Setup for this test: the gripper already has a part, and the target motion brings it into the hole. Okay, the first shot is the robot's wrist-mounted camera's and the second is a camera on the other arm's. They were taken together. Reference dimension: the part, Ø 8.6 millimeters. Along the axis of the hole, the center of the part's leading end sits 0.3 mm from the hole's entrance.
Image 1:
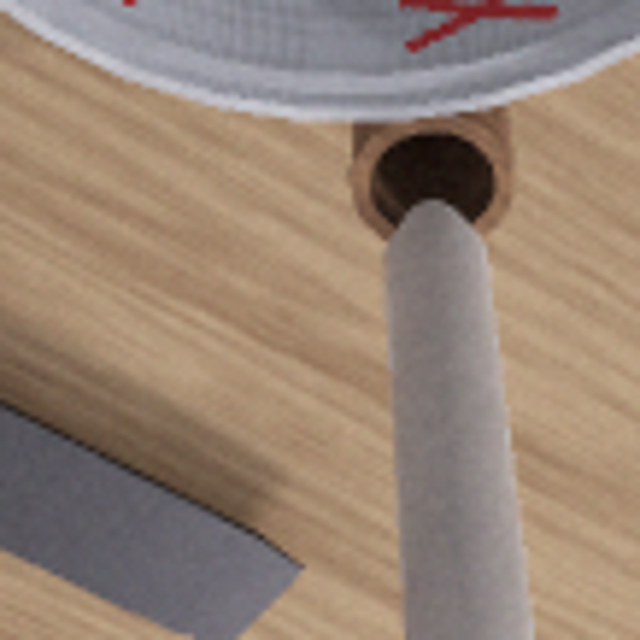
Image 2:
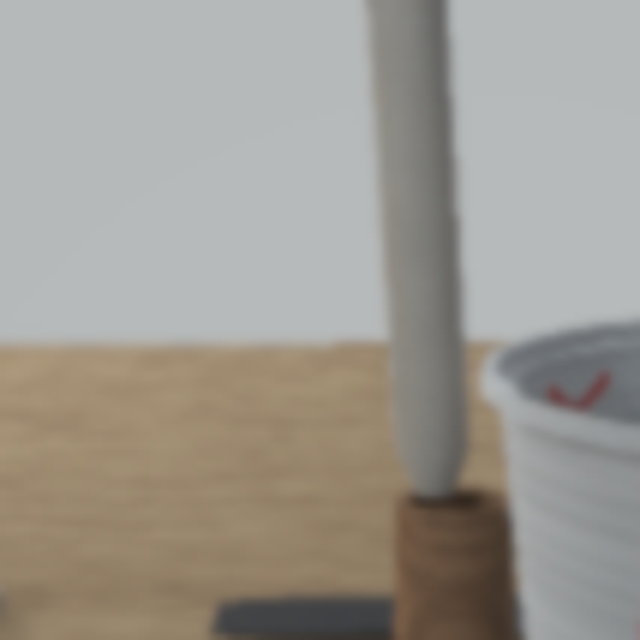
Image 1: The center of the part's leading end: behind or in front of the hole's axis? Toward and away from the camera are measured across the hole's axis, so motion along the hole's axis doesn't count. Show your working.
Image 1: tip at (431, 221), hole at (432, 185)
Image 2: tip at (435, 492), hole at (454, 500)
Let g be the gap along the axis, d the offset away from image 1's camera, and s the offset to the right in image 1
s ≈ -0.2 mm
In image 1 it looks 3.1 mm out along the axis: 0.55 g + 0.84 d = 3.1
In image 2 it looks 0.9 mm out along the axis: 0.97 g + 0.18 d - 0.15 s = 0.9
Solving: g = 0.2 mm, d = 3.5 mm
Final answer: behind
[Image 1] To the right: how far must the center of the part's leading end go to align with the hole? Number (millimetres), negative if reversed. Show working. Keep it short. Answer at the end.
Tip at (431, 221), hole at (432, 185)
Gap along the axis ≈ 0.3 mm
Pushed straight in, it lands at (431, 220)
Its miss has a component of 2.3 px to the left
Scale that way ≈ 11.97 px/mm
Offset = 2.3 / 11.97 = 0.2 mm
Final answer: 0.2
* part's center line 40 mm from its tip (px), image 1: (462, 567)
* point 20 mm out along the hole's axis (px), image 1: (438, 331)
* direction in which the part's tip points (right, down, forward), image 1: [-0.01, -0.65, 0.76]
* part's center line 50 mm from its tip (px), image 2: (408, 22)
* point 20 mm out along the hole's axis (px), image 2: (453, 321)
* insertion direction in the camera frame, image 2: [0.00, 0.94, 0.35]
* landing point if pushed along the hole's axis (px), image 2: (435, 494)
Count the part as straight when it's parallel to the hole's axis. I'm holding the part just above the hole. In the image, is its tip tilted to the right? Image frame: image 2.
Yes
